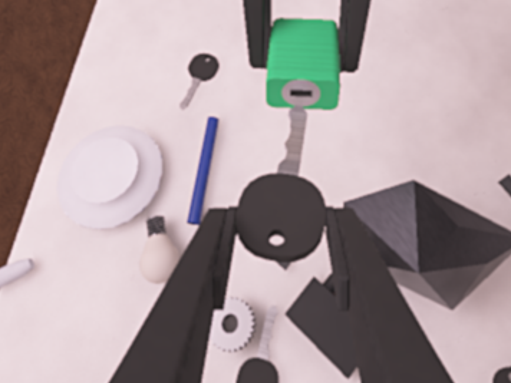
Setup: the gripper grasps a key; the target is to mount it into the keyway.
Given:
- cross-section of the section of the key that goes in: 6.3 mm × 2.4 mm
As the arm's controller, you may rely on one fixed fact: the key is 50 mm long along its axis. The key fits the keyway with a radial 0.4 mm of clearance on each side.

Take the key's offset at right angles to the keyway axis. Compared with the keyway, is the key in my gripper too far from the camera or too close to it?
It's too far from the camera.
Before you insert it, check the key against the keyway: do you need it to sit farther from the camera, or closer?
Closer
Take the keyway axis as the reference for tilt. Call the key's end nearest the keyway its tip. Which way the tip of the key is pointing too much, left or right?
It points too much to the right.
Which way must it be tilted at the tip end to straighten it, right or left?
left
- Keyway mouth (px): [301, 93]
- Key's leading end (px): [298, 107]
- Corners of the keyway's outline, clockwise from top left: [290, 89], [312, 90], [311, 97], [290, 96]
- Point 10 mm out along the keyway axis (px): [300, 116]
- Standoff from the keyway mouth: 2.5 mm
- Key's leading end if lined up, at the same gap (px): [300, 98]
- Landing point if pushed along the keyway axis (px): [299, 102]
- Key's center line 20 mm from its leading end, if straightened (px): [296, 159]
